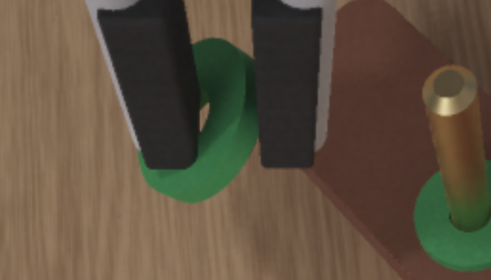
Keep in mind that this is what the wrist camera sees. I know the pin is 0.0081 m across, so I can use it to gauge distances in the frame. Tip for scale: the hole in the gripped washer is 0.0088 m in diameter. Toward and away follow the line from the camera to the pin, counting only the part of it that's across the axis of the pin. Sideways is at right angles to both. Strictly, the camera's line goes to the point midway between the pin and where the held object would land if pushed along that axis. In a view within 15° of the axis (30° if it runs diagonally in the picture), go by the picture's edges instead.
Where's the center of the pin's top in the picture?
x=448, y=83
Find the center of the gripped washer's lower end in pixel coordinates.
x=209, y=128
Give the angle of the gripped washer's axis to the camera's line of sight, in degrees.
55 degrees
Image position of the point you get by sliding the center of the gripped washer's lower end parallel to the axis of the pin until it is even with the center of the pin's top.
x=231, y=155
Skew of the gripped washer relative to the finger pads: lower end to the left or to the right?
right
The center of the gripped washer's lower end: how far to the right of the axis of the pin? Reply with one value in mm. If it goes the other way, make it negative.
-34.1
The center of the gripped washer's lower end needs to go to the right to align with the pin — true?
yes
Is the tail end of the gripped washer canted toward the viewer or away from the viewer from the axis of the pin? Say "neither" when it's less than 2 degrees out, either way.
away
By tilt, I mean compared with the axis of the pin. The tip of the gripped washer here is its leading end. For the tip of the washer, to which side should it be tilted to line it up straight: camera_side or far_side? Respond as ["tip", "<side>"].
["tip", "far_side"]
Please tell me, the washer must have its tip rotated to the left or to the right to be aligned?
To the left.
